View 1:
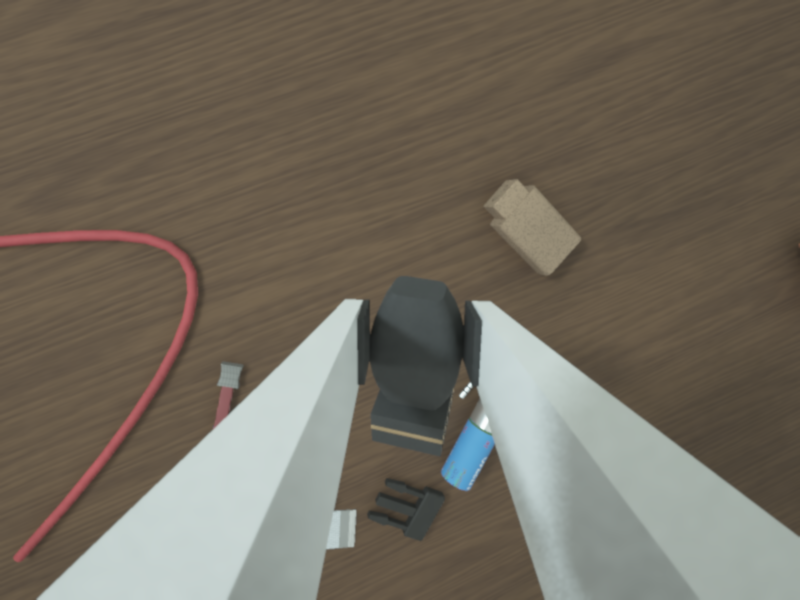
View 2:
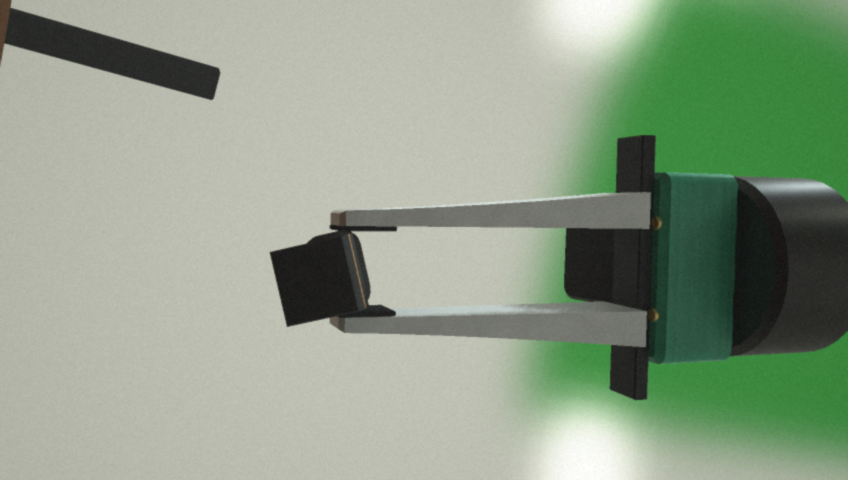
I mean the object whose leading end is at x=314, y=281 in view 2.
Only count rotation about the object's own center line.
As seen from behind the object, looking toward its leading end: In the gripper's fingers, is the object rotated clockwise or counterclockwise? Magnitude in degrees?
14° clockwise
